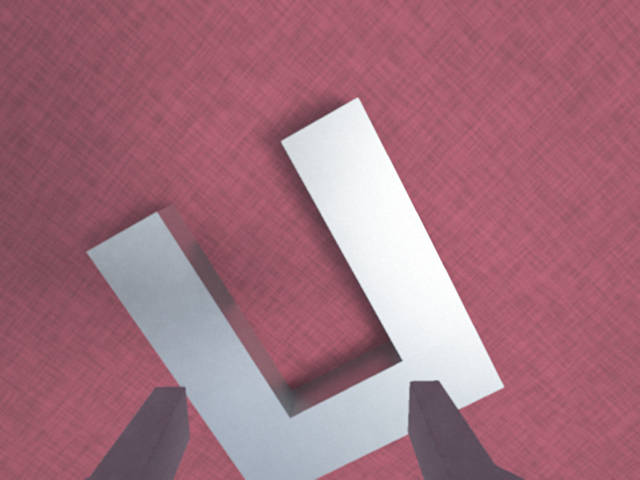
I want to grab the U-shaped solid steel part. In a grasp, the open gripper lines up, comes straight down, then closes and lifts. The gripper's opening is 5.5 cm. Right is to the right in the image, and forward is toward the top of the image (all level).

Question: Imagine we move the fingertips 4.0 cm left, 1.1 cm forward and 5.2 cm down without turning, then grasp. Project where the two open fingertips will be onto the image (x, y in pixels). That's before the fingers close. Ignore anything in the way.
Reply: (112, 299) and (267, 296)

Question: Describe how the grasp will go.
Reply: The fingers miss it, and close on air.

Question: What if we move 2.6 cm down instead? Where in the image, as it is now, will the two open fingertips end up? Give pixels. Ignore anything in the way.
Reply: (210, 361) and (389, 357)

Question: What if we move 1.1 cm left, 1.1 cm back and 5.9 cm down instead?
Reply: (202, 345) and (346, 342)

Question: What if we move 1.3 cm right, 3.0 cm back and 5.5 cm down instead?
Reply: (265, 396) and (407, 392)

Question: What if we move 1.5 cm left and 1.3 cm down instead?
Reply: (144, 384) and (343, 380)
